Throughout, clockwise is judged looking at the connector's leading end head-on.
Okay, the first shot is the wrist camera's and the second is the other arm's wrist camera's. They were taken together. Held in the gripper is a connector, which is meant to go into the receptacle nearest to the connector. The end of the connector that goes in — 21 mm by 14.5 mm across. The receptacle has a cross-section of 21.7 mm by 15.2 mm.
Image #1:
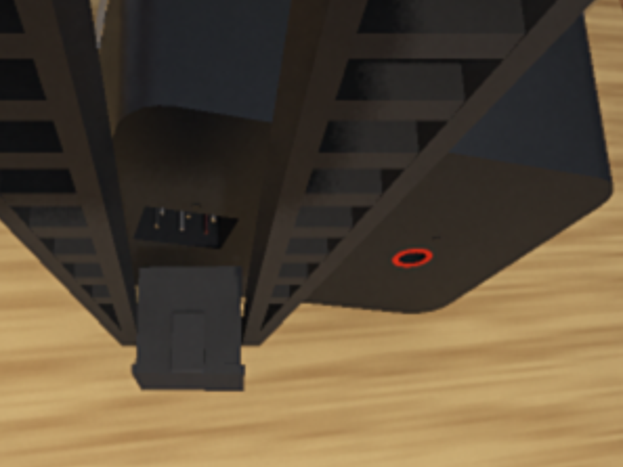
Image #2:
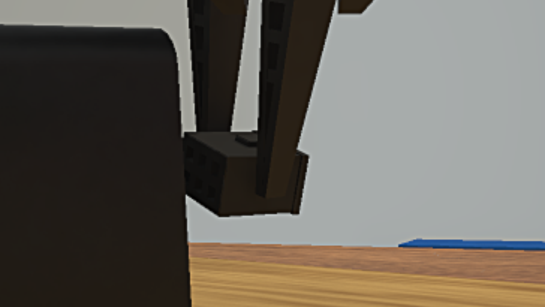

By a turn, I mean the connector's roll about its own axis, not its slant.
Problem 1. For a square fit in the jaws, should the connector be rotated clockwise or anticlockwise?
Anticlockwise
